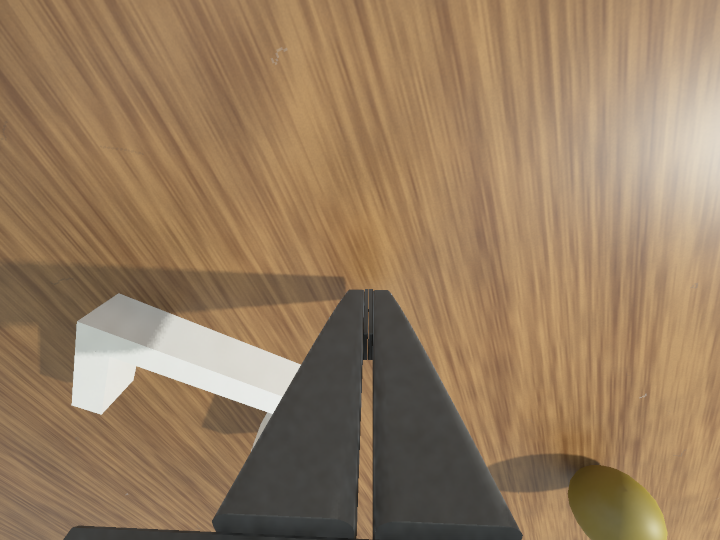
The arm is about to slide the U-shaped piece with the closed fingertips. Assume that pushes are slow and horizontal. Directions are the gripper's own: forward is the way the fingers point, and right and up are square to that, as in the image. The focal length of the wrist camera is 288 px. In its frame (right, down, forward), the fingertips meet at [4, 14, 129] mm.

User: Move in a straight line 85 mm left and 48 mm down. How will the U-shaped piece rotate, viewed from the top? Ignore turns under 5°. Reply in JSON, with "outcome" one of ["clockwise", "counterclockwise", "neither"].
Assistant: {"outcome": "neither"}

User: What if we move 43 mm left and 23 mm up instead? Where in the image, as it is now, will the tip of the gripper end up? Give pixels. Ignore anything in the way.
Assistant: [265, 251]
